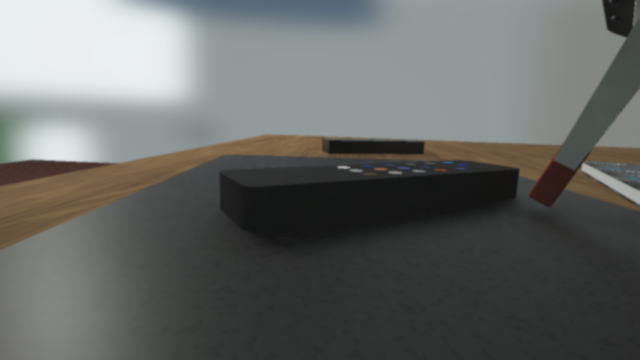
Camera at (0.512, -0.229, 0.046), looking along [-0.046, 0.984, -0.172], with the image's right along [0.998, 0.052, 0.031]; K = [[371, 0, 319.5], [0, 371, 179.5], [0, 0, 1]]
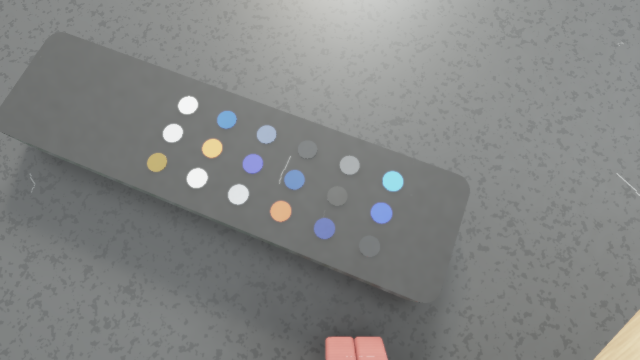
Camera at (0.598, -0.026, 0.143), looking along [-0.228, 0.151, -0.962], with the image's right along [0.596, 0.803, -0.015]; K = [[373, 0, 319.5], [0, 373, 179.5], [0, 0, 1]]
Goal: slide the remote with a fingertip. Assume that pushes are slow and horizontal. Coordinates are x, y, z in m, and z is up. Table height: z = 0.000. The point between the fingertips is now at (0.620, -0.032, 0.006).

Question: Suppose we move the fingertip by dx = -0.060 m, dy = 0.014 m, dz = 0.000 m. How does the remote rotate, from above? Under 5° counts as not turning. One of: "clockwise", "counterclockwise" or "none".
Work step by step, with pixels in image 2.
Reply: The push goes from (353, 352) to (284, 189).
In image 2, it goes mostly up.
The center of mass is at (228, 160).
The push's line passes right of the center of mass.
Pushing up, right of the center of mass, turns it counterclockwise.
Answer: counterclockwise

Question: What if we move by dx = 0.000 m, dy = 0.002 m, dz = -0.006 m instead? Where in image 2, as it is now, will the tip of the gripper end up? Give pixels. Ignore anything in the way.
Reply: (356, 346)

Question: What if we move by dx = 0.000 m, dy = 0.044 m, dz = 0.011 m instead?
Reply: (463, 270)

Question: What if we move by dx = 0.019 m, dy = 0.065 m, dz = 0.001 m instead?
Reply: (534, 280)

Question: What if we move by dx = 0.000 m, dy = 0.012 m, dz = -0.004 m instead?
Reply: (379, 328)
